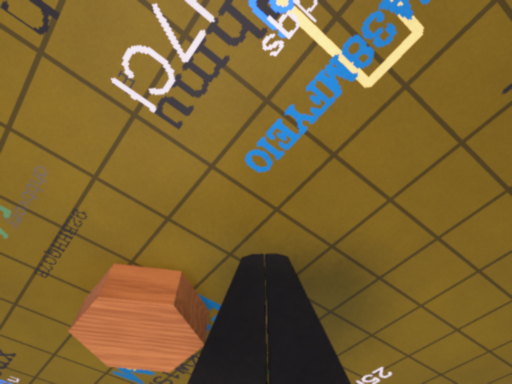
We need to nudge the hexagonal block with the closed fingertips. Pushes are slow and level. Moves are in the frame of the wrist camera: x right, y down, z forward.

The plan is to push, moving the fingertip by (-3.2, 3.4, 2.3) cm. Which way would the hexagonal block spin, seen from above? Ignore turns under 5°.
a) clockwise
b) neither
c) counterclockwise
a
